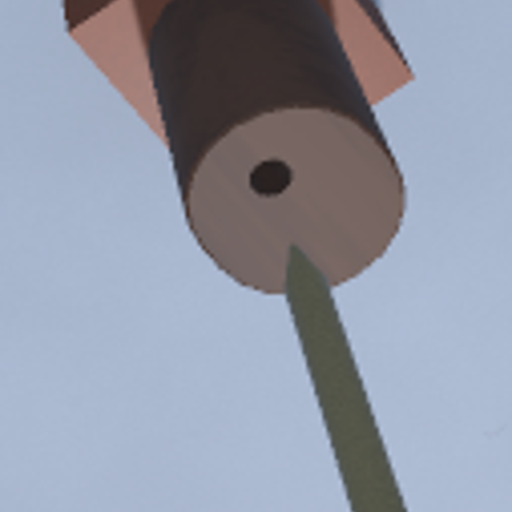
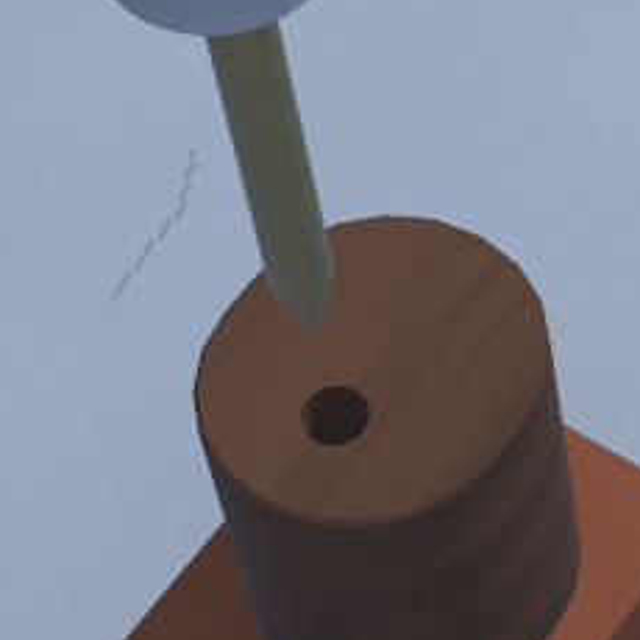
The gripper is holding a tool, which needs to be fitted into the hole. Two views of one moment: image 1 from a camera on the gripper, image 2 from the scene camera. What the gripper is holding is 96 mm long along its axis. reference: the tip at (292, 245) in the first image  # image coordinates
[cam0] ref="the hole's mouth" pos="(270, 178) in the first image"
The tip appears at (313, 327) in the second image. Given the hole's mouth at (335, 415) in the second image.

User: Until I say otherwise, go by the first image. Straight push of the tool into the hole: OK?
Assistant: Yes. It's lined up and straight, so push it straight in.
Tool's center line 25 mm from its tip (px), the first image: (360, 454)
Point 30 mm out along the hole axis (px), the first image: (346, 404)
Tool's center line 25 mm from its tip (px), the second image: (254, 80)
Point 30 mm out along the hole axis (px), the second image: (265, 133)
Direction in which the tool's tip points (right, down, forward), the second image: [-0.03, 0.52, 0.86]
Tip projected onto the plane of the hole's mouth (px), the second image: (335, 416)
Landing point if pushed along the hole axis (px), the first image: (270, 178)
